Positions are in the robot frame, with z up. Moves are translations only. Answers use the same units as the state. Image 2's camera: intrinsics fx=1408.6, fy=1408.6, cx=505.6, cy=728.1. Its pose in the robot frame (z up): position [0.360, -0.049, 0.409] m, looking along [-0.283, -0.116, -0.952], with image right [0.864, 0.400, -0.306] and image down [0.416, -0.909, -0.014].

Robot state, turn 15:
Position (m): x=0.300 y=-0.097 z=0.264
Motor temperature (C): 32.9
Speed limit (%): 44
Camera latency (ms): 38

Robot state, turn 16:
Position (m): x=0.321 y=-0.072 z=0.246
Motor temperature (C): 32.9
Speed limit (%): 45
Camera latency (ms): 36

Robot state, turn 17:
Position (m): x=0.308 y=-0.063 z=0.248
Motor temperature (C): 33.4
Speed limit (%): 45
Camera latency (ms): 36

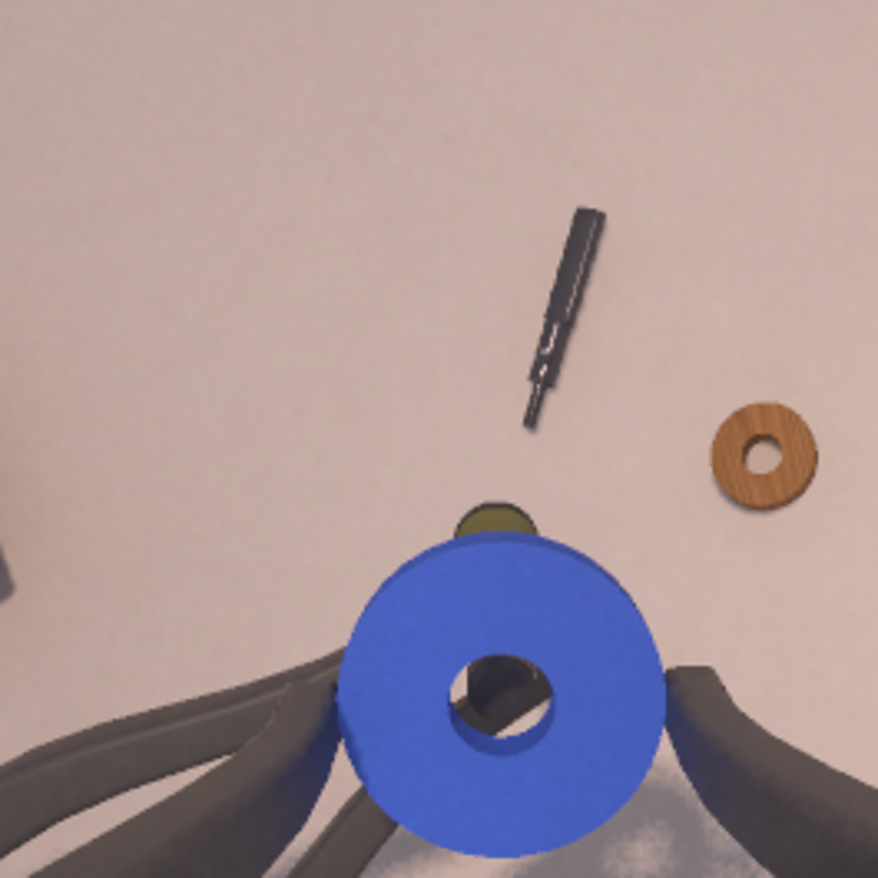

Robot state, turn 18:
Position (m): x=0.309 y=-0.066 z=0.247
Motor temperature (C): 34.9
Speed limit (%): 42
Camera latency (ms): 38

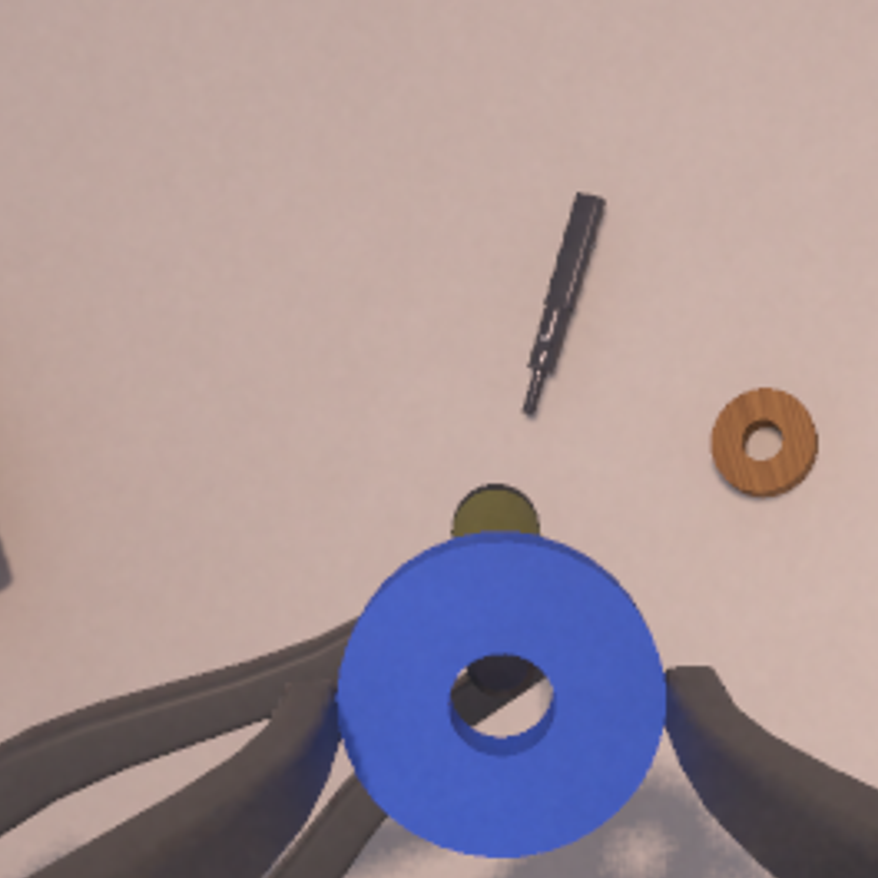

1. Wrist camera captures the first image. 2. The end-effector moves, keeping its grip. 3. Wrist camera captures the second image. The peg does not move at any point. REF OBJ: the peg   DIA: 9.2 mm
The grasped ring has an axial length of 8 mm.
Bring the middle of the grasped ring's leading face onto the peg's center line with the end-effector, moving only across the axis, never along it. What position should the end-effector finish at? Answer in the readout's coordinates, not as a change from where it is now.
x=0.309 y=-0.066 z=0.247
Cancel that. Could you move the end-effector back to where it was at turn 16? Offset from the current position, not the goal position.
x=0.012 y=-0.006 z=-0.001
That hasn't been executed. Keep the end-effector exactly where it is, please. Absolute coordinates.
x=0.309 y=-0.066 z=0.247
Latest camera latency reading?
38 ms
